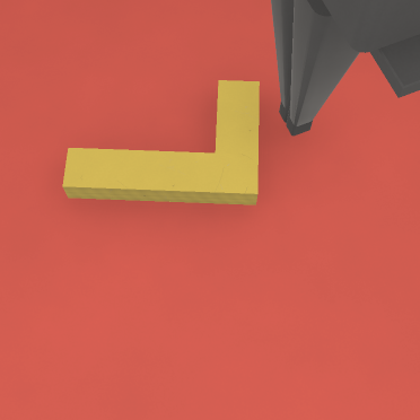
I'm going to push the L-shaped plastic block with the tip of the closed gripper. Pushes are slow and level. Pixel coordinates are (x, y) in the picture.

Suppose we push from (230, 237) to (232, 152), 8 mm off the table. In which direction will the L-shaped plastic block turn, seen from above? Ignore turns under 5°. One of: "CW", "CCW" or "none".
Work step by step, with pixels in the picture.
In the picture, it goes mostly up.
The center of mass is at (186, 159).
The push's line passes right of the center of mass.
Pushing up, right of the center of mass, turns it counterclockwise.
Answer: CCW
